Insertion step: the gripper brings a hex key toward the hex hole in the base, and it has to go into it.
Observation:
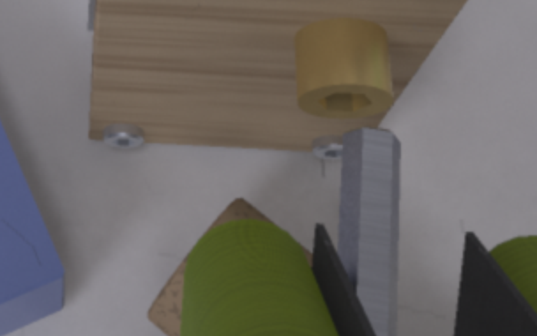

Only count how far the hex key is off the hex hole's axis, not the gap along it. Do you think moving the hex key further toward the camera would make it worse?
Yes
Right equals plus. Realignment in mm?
-2.8 mm
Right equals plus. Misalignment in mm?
2.8 mm
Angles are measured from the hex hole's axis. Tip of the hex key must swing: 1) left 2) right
1
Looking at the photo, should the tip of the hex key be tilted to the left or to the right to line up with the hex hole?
To the left.
